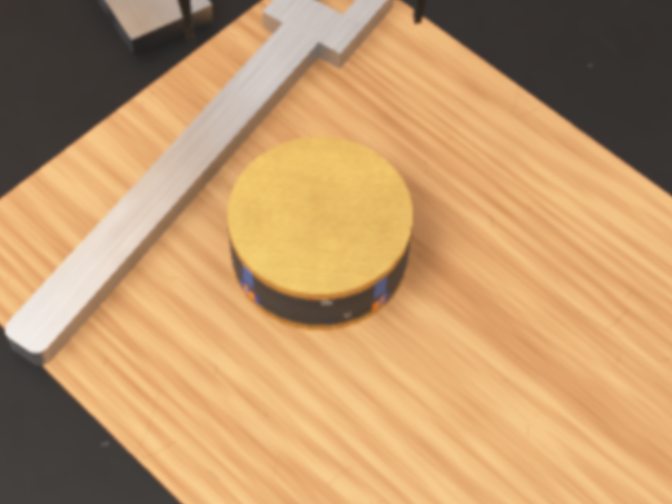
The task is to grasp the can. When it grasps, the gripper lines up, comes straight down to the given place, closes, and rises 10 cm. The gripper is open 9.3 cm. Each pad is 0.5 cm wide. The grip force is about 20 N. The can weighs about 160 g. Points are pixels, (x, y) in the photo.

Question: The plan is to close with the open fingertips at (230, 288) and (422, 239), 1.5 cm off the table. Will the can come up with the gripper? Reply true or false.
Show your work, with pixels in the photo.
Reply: Way in: clear.
The fingers overlap it by 2.0 cm from their tips.
Width at the pads: 7.9 cm
Once gripped, the pads press on it about 20° from head-on.
Weight: about 160 g
Center of mass: (320, 232), 1.6 cm horizontally from the middle of where it's gripped
The pads can hold that.
Answer: true
